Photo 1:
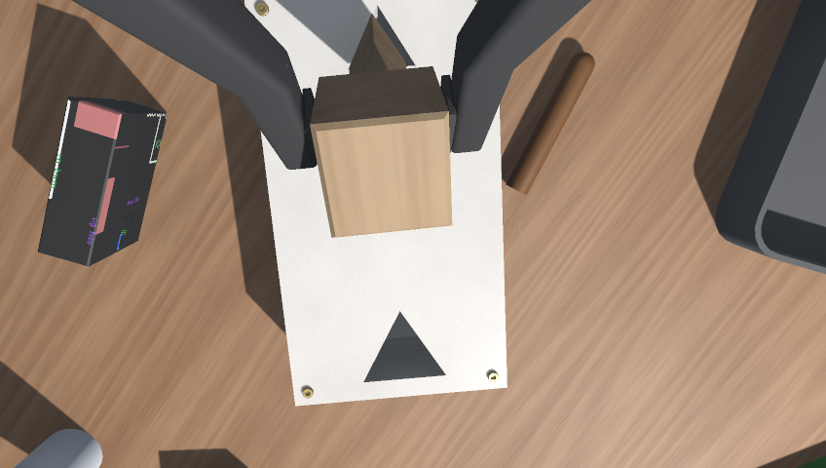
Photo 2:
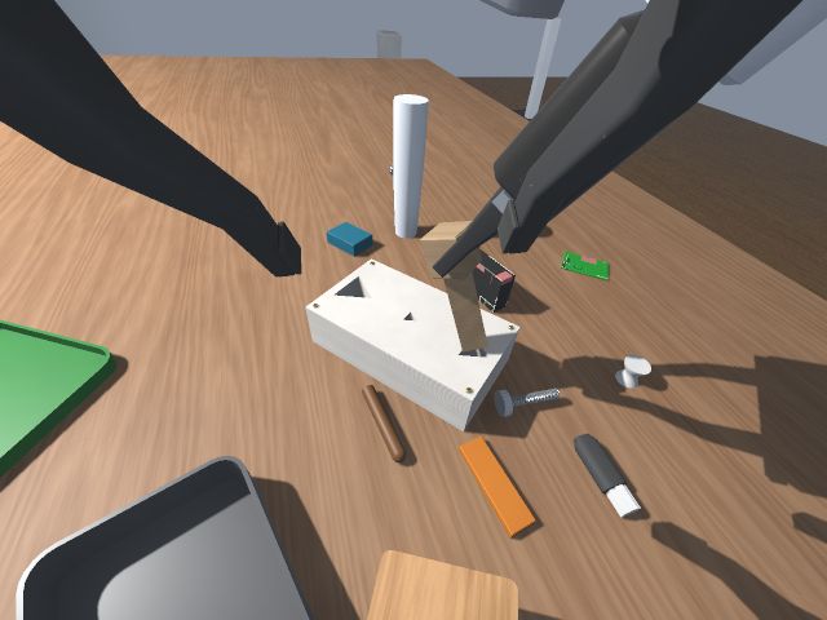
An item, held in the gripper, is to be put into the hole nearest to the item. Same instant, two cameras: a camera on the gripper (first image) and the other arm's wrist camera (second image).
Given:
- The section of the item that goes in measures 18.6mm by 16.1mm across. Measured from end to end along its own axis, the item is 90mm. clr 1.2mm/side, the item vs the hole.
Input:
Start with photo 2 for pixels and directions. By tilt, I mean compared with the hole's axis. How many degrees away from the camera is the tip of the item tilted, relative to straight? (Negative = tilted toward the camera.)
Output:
-6°
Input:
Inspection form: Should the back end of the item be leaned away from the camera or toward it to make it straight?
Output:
The back end should be leaned 6° toward the camera.
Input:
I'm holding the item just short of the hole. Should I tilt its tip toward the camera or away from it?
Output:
Away from the camera.
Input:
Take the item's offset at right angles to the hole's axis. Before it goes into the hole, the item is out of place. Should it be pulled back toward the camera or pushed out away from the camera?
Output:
Pulled back
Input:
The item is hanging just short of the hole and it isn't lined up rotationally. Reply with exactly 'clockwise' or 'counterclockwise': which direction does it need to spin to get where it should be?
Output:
clockwise
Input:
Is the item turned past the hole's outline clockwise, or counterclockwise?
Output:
counterclockwise
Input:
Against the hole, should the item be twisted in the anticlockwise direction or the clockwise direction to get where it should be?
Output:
clockwise
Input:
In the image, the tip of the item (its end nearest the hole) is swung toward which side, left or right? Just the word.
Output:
right
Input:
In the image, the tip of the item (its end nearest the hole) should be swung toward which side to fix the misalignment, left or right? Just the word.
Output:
left
